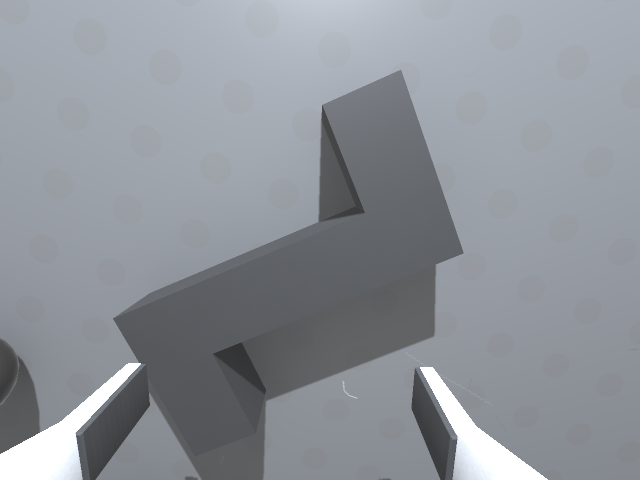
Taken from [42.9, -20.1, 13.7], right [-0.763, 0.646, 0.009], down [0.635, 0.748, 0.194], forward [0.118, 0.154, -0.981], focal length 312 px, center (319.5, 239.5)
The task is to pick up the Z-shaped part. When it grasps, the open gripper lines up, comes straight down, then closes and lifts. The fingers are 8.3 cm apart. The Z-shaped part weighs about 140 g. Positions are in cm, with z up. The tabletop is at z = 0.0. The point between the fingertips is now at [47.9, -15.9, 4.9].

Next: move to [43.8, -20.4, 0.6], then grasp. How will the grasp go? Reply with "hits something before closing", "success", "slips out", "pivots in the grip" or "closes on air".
hits something before closing

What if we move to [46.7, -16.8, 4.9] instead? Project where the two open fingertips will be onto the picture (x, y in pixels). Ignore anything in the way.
[154, 341] and [425, 345]

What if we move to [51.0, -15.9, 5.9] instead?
[58, 466] and [339, 468]

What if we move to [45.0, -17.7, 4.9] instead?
[171, 285] and [452, 290]

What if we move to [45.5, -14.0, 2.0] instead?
[261, 334] and [464, 337]

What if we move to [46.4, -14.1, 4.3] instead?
[228, 382] and [472, 385]
